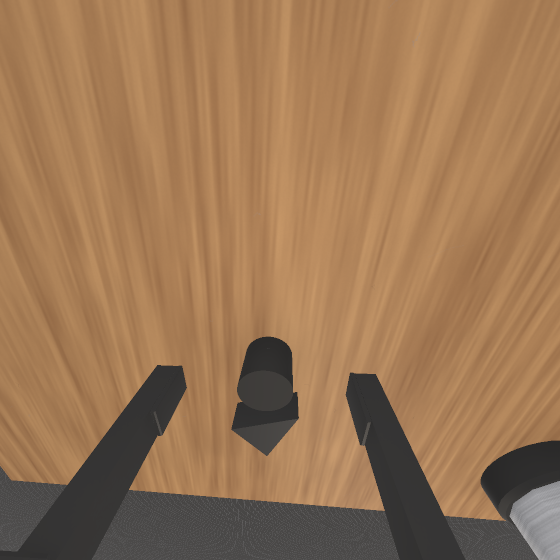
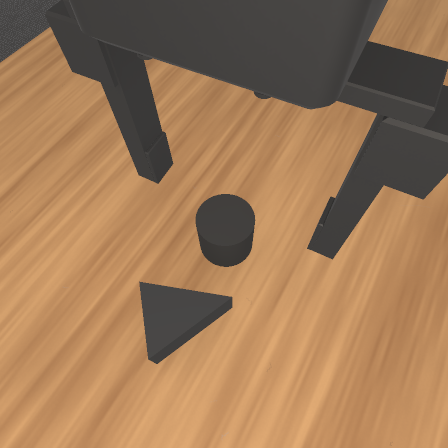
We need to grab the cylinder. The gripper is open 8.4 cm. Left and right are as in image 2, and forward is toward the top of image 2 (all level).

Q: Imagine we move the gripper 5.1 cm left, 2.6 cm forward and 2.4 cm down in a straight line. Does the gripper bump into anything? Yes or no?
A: Yes
